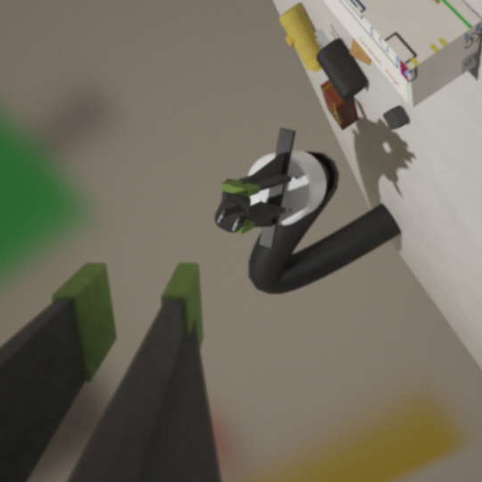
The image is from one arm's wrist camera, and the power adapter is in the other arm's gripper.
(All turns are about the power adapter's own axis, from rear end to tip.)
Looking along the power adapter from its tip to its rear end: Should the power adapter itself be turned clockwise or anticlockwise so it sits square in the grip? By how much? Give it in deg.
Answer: 17° anticlockwise

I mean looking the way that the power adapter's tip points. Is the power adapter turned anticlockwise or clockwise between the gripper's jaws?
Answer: Anticlockwise

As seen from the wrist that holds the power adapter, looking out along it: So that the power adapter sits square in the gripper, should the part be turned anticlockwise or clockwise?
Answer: Clockwise

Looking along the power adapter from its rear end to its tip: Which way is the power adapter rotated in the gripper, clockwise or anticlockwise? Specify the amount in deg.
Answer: 17° anticlockwise
